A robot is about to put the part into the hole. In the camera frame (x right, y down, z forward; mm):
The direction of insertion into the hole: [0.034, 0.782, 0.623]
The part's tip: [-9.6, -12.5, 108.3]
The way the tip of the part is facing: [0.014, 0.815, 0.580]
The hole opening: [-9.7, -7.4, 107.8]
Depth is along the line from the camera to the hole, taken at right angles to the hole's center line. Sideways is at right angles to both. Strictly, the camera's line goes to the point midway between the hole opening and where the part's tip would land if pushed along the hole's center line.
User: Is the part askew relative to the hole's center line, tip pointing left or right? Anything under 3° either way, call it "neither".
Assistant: neither
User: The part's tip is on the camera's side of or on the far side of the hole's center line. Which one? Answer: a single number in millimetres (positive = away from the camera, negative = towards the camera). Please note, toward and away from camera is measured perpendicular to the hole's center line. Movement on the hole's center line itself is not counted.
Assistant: 3.5
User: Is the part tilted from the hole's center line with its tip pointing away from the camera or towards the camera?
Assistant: Towards
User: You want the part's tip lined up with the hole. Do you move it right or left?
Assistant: Left
